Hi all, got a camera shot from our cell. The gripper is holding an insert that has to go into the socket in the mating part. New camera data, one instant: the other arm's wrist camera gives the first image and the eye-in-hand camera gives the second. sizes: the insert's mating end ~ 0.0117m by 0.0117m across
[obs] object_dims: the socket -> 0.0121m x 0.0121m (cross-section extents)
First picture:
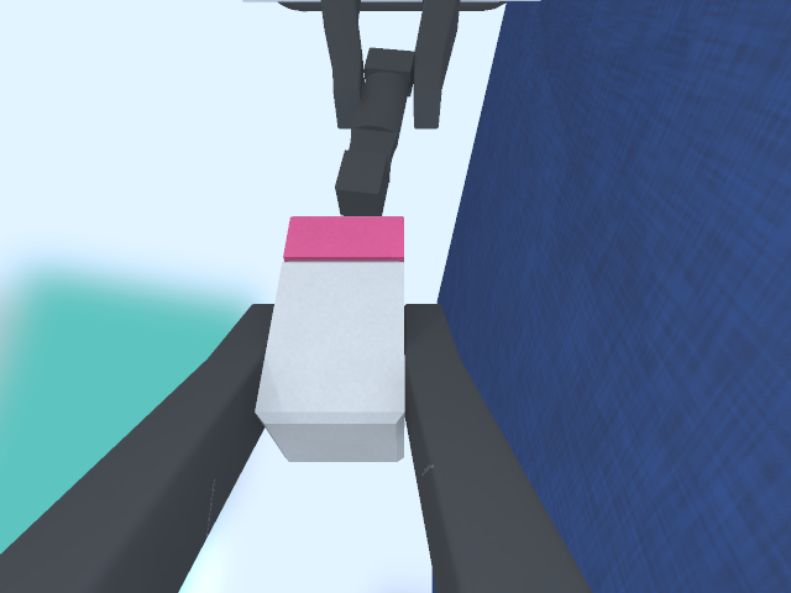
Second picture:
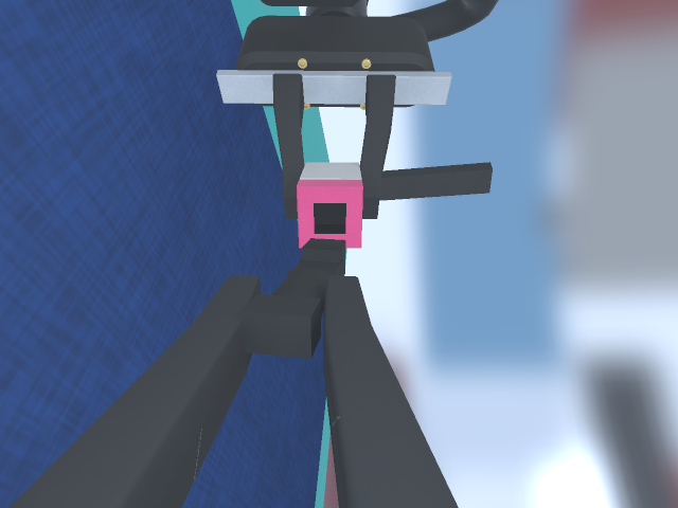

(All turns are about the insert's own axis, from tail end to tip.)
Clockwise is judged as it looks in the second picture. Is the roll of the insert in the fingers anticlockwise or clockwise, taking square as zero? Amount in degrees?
1° clockwise
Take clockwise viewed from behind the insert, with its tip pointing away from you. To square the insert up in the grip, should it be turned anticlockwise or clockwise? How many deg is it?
1° anticlockwise
